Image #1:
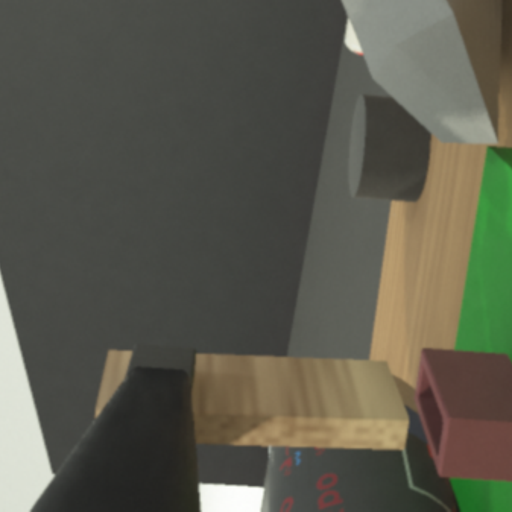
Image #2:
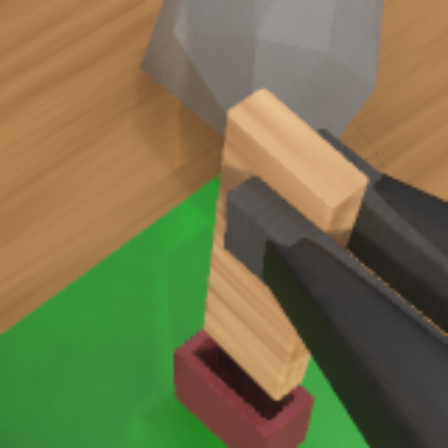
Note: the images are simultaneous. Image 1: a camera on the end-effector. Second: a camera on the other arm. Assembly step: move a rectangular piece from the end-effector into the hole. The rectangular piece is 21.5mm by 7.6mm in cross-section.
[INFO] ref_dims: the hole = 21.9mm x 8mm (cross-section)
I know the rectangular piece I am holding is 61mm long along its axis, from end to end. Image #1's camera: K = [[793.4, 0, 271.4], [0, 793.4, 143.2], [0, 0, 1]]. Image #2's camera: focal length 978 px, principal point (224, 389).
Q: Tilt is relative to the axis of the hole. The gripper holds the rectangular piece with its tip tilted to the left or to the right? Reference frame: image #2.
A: The tip is tilted to the left.

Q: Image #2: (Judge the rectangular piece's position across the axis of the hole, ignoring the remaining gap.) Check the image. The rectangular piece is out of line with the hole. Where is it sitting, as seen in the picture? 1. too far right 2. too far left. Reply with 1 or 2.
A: 1

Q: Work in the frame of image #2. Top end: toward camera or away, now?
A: toward
